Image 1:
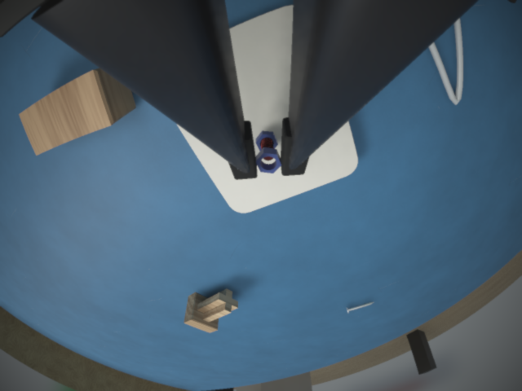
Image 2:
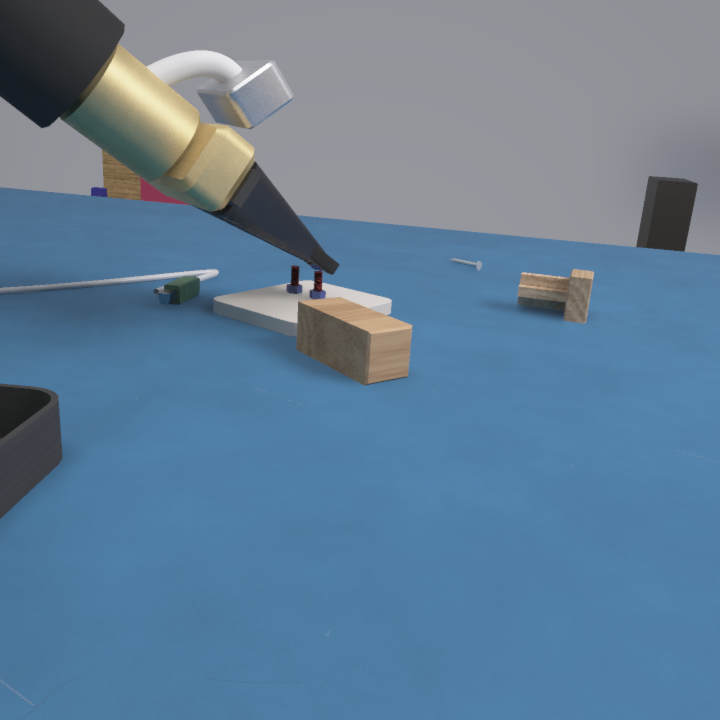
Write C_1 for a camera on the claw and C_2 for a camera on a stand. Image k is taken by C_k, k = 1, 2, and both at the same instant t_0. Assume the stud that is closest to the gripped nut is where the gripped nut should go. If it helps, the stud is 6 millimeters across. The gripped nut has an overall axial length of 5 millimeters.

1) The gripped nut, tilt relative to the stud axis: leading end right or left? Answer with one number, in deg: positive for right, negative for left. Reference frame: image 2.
-5.0
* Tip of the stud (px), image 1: (268, 155)
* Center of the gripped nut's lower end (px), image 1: (268, 157)
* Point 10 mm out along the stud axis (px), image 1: (269, 166)
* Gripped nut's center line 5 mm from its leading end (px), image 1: (268, 163)
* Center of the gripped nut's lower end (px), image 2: (318, 268)
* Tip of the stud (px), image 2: (318, 271)
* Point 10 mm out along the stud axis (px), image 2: (319, 256)
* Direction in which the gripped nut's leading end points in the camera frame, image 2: [-0.15, 0.93, 0.33]
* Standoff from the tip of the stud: 2 mm
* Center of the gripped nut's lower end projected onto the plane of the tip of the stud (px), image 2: (318, 271)
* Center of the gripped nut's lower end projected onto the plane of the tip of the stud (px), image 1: (268, 155)
